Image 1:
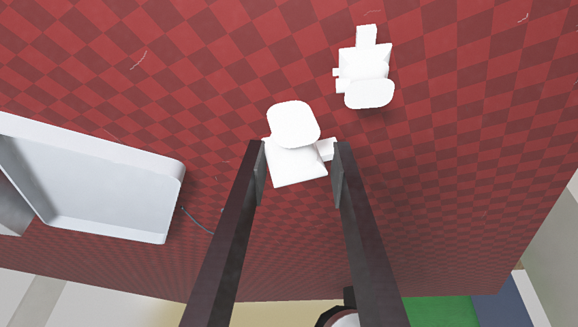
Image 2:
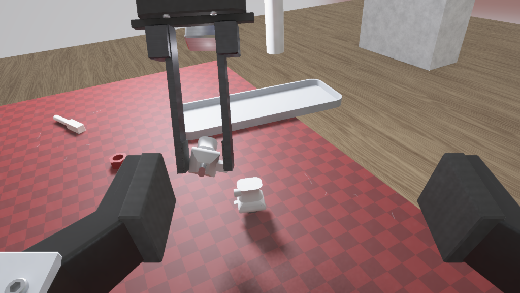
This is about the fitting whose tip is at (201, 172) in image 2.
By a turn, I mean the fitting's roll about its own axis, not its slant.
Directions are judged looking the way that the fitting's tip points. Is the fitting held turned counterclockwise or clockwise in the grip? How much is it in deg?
17.5° counterclockwise
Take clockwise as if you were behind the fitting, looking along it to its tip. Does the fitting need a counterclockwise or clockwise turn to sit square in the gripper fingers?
Clockwise
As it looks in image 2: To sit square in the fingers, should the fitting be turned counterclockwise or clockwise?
Counterclockwise
